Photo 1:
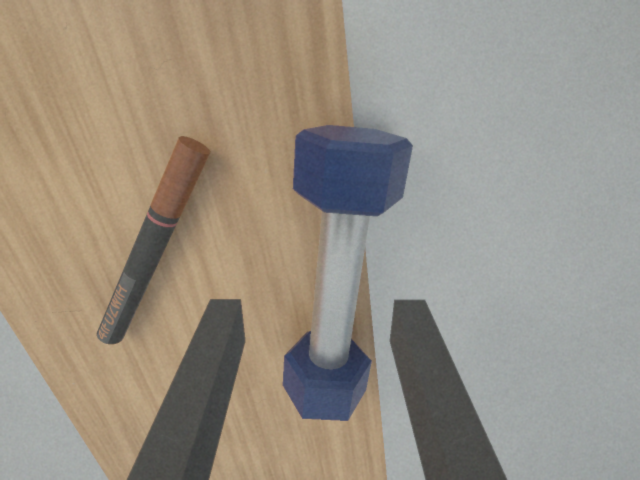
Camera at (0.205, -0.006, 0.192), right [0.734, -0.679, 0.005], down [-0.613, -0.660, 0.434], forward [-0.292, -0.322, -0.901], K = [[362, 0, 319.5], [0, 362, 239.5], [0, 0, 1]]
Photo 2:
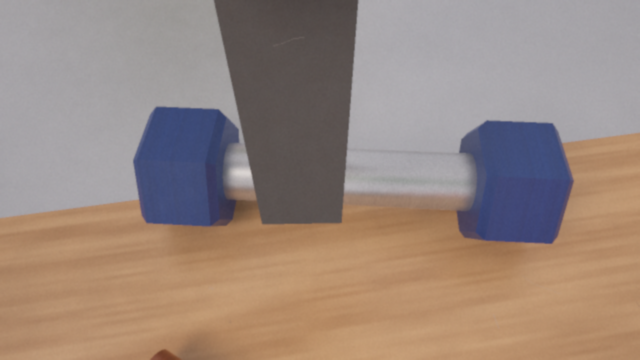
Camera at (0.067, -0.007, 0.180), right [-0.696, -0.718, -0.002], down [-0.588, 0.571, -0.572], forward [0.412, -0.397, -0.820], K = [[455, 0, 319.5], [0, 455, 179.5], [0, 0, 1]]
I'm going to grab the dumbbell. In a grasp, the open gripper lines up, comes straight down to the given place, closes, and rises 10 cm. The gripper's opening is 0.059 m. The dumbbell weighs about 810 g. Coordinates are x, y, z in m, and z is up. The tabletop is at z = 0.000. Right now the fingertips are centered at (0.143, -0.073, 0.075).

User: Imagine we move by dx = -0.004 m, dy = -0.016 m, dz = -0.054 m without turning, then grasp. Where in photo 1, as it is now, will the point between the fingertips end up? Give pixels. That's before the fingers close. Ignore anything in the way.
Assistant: (333, 278)

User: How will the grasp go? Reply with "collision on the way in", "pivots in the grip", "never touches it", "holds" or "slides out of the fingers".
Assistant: holds
